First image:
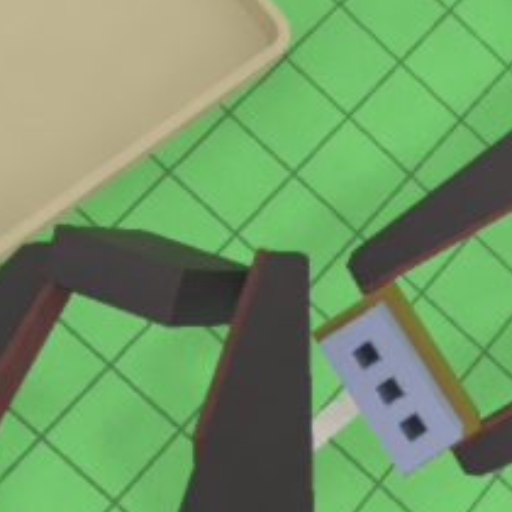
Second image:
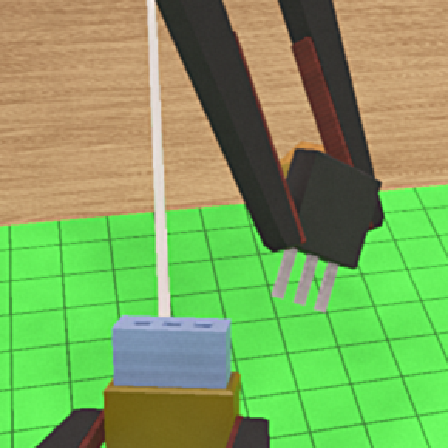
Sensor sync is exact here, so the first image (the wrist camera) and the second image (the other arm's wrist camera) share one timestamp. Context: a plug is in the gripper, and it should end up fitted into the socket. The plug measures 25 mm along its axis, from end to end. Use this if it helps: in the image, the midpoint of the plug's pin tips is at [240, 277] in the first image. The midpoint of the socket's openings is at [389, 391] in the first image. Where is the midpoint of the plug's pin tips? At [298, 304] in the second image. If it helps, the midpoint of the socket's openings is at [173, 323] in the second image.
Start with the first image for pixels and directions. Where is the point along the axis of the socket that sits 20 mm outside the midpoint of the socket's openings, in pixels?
[375, 416]
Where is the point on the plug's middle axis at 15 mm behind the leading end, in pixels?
[167, 276]
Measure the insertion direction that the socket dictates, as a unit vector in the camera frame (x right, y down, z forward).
[0.00, 0.00, 1.00]
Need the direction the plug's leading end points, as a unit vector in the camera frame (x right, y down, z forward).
[0.37, 0.07, 0.93]
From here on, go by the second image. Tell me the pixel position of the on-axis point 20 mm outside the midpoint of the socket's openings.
[170, 204]
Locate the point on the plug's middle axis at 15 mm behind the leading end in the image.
[322, 222]
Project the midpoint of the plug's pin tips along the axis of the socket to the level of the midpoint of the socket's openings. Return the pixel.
[298, 317]
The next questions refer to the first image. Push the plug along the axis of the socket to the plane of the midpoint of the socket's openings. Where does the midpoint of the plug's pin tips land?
[243, 276]
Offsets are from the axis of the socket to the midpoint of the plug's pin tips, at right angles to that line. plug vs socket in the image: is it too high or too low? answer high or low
high
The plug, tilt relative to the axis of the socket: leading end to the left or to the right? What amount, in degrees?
21° right
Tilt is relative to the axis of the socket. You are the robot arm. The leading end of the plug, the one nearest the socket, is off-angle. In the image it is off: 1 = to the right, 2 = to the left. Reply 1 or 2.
1
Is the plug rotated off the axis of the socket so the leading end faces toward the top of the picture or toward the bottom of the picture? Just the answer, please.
Down
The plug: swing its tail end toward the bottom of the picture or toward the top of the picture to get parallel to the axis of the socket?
Down
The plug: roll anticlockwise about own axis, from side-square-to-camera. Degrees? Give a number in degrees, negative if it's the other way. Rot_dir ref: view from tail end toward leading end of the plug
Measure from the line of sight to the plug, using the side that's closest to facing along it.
-16
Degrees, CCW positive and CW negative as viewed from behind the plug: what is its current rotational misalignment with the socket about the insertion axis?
41°
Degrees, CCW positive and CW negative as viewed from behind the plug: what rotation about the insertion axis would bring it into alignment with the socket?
-41°
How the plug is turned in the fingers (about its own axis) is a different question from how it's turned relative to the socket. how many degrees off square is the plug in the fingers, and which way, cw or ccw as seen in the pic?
15° cw
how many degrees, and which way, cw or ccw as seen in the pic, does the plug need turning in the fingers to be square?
15° ccw
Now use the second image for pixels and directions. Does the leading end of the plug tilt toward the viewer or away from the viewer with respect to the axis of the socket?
Toward
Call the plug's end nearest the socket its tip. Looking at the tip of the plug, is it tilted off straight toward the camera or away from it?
Toward
